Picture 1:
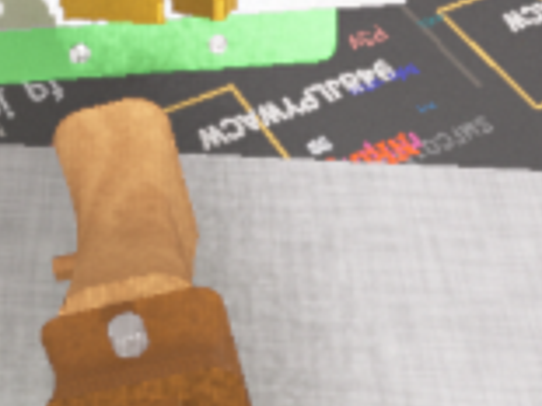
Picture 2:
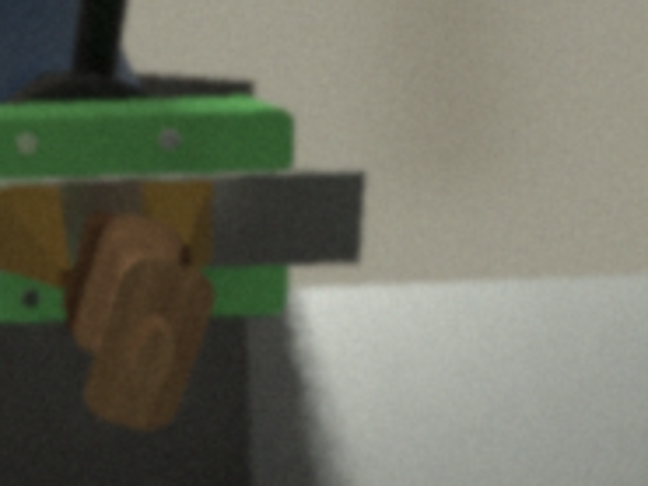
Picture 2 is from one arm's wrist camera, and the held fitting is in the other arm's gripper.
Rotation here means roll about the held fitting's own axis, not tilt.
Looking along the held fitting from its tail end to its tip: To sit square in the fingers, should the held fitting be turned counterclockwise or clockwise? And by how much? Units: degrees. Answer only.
clockwise, 17°
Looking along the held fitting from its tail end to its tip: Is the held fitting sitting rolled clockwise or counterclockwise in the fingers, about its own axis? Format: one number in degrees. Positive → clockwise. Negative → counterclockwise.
-17
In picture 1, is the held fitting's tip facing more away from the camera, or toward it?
away
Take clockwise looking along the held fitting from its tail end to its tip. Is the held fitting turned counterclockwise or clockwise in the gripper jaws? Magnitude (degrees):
counterclockwise, 17°
